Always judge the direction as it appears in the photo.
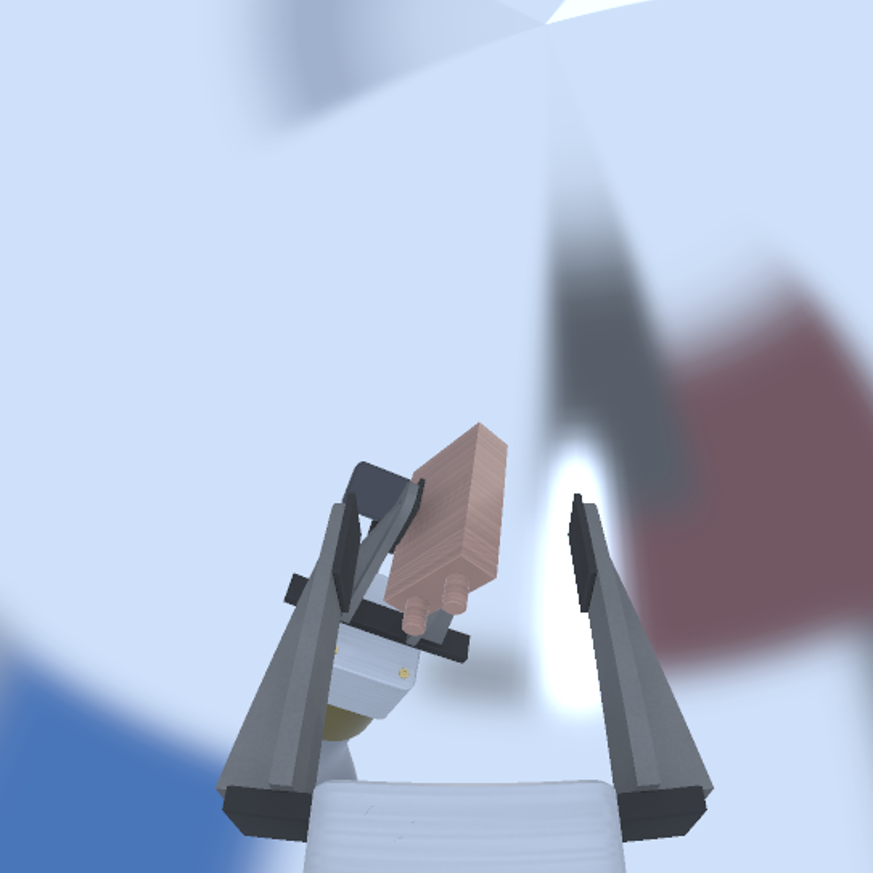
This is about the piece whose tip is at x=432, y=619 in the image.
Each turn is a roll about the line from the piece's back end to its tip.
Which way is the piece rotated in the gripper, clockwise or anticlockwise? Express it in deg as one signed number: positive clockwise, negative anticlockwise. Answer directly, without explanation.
19.4
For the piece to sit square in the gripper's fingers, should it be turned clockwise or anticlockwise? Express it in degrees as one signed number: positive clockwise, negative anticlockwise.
-19.4
